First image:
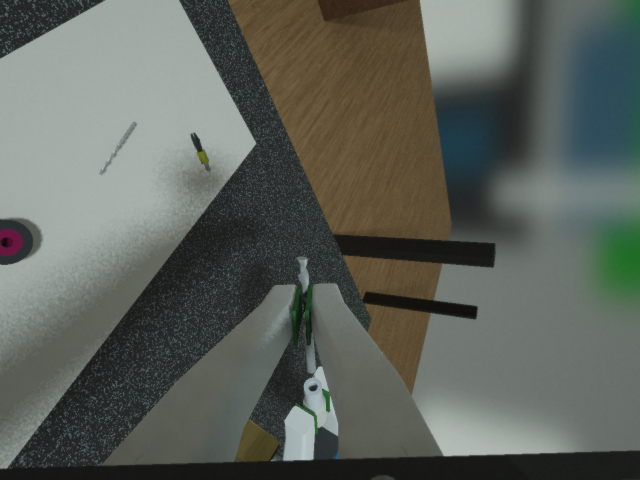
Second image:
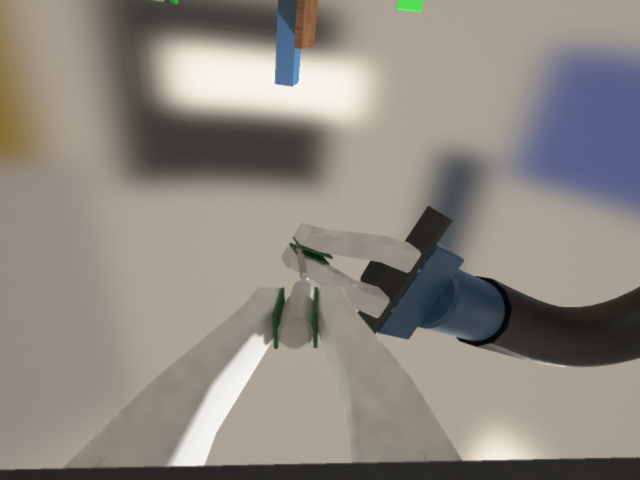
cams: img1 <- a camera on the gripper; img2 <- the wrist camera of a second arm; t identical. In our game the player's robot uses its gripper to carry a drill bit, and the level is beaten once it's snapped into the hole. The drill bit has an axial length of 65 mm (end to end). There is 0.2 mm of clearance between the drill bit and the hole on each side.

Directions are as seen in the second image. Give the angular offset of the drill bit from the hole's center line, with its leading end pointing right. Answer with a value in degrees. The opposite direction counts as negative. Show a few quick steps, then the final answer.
Leading end at [304, 277]
30 mm back along its center line: [300, 255]
If it were straight, that would be at [307, 259]
The difference has a component of 7.3 px left
At about 1.83 px/mm, that's 7.3 / 1.83 = 4.0 mm
Its tail end leans asin(4.0 / 30) = 8° that way, so its leading end points right
=> 8
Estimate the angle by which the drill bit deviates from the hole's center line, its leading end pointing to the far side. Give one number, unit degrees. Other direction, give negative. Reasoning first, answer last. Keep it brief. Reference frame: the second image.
Leading end at [304, 277]
30 mm back along its center line: [300, 255]
If it were straight, that would be at [307, 259]
The difference has a component of 3.2 px to the near side
At about 1.75 px/mm, that's 3.2 / 1.75 = 1.8 mm
Its tail end leans asin(1.8 / 30) = 3° that way, so its leading end points to the far side
=> 3
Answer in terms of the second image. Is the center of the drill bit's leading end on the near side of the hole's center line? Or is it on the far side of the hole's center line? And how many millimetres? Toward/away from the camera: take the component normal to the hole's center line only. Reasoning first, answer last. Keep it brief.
The second image: leading end at [304, 277], hole at [302, 289]
The first image: leading end at [311, 370], hole at [312, 386]
Let g be the gap along the axis, d the offset away from the second image's camera, and s the offset to the right in the second image
s ≈ -0.2 mm
In the second image it looks 6.0 mm out along the axis: 0.36 g - 0.93 d = 6.0
In the first image it looks 0.1 mm across the axis (right is positive): 0.89 d - 0.45 s = 0.1
Solving: g = 16.7 mm, d = 0.0 mm
=> 0.0 mm
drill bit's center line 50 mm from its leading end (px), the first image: [304, 289]
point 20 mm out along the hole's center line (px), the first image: [311, 367]
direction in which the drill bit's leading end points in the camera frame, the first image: [0.02, 0.80, 0.59]
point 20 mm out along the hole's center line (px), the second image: [304, 274]
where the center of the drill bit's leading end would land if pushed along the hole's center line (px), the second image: [302, 289]
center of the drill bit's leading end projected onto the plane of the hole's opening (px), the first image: [313, 386]
